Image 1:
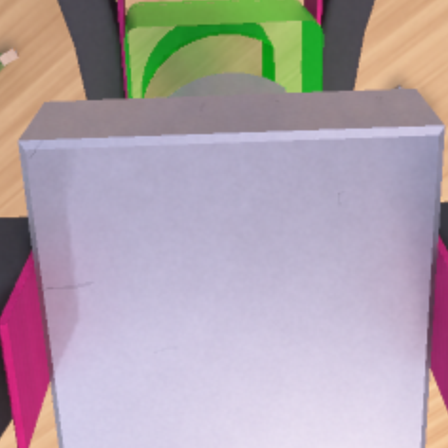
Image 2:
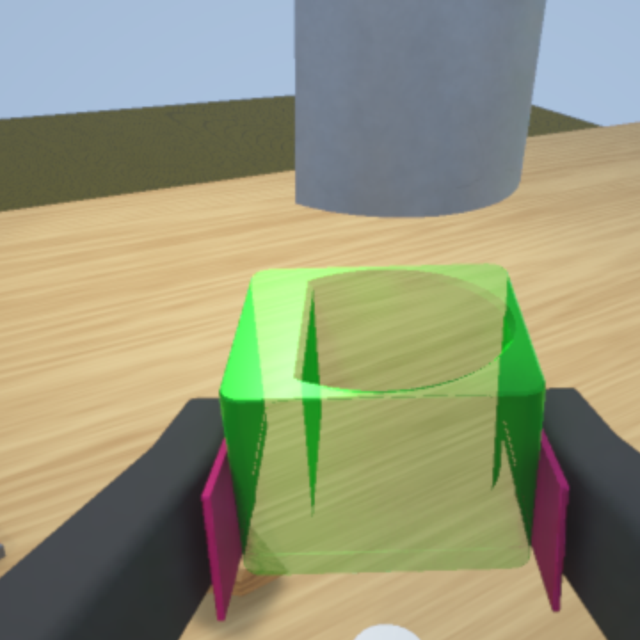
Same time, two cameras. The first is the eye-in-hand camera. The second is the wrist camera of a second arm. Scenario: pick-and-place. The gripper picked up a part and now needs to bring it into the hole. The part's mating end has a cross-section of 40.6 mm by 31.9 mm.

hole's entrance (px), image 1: [226, 120]
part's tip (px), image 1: [232, 165]
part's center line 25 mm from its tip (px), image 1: [234, 207]
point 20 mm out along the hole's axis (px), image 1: [234, 148]
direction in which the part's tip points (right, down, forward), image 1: [-0.01, -0.40, 0.92]
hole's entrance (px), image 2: [380, 321]
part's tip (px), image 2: [381, 166]
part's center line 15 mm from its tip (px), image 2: [387, 58]
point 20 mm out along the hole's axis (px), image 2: [376, 198]
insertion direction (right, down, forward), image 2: [0.03, 0.84, 0.54]
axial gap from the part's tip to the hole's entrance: 23.9 mm
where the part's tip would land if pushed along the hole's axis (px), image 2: [385, 314]
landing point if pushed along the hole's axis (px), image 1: [223, 131]
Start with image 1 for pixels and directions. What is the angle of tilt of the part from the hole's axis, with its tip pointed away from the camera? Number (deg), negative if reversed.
2
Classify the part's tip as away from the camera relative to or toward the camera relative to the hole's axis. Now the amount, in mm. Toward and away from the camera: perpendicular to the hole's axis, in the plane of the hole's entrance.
2.3 mm away
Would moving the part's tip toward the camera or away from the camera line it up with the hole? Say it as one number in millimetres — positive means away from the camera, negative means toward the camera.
-2.3
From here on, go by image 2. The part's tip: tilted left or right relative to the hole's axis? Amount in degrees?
4° left
